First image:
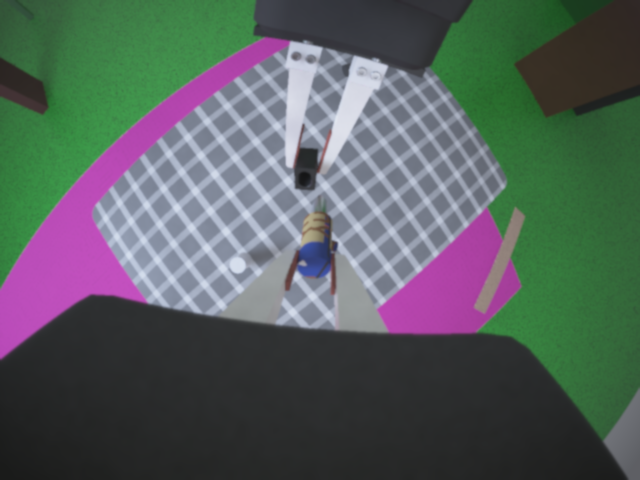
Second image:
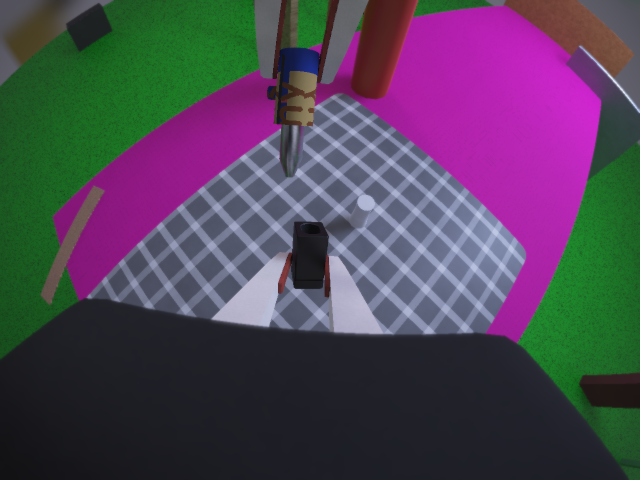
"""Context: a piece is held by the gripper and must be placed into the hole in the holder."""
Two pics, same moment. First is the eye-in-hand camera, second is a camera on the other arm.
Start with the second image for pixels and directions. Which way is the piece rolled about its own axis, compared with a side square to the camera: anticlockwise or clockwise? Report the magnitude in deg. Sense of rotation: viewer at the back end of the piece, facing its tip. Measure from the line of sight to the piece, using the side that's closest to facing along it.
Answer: 14° clockwise
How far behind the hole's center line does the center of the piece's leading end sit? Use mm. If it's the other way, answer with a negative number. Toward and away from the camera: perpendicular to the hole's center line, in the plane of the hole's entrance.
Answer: -7.8
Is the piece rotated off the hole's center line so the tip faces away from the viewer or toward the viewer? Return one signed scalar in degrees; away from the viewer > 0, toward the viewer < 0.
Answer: 0
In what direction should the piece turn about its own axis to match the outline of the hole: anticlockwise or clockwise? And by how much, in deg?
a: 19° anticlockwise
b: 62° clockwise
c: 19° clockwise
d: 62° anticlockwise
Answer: a
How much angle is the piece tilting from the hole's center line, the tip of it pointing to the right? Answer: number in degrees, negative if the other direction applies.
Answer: 1
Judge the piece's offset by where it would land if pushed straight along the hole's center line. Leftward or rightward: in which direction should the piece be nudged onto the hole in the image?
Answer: Rightward
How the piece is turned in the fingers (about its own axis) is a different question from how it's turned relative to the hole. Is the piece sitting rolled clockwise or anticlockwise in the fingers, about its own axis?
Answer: Clockwise
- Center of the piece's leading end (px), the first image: [320, 198]
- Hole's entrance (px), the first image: [304, 179]
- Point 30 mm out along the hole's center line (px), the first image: [299, 207]
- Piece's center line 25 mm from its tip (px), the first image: [317, 226]
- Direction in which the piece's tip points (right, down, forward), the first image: [0.06, -0.75, 0.66]
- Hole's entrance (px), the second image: [310, 228]
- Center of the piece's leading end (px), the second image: [289, 176]
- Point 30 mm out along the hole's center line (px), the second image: [316, 167]
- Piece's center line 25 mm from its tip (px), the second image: [293, 118]
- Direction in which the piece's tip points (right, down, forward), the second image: [-0.09, 0.91, 0.40]
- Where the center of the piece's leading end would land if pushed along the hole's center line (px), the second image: [286, 232]
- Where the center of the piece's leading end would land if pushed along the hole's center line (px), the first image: [322, 173]
